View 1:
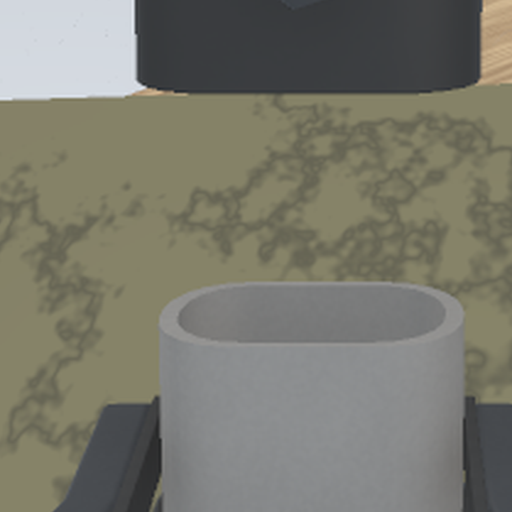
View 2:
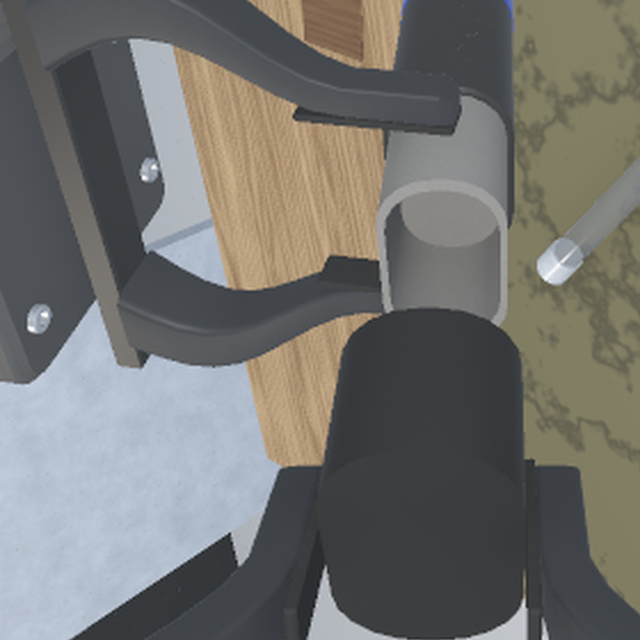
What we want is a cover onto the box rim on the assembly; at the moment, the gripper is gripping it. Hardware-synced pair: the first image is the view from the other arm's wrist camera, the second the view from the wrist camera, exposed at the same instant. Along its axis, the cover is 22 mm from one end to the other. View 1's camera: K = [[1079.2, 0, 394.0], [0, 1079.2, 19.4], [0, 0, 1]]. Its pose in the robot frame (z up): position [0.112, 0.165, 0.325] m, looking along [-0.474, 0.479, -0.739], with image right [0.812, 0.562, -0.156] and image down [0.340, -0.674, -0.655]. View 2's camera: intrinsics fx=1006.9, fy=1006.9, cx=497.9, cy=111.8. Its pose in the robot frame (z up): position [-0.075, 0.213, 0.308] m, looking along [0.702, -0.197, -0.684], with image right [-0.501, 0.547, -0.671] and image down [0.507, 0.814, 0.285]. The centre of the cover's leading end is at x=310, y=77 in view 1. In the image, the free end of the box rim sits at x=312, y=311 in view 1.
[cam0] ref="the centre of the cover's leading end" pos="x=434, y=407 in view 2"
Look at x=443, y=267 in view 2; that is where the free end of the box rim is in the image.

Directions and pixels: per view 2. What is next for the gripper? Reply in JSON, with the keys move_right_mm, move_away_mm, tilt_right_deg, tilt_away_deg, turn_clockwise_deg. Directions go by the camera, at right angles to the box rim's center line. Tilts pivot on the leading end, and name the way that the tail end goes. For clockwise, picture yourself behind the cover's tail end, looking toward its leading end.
{"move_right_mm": 0.0, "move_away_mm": 0.0, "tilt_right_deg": 0, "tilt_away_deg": 0, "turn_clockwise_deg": 0}

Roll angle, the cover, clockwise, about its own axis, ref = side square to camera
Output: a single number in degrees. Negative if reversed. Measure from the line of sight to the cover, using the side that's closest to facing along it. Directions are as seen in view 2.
-5

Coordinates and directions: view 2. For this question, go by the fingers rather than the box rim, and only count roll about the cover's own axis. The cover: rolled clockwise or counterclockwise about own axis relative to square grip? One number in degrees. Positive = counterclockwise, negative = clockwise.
0
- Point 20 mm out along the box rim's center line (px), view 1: x=311, y=145
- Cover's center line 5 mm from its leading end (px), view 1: x=310, y=34
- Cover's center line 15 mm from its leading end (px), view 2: x=427, y=504
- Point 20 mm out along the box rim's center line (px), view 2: x=437, y=363
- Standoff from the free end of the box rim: 28.0 mm
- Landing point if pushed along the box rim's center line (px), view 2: x=443, y=267
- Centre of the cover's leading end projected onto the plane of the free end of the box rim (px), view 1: x=312, y=311
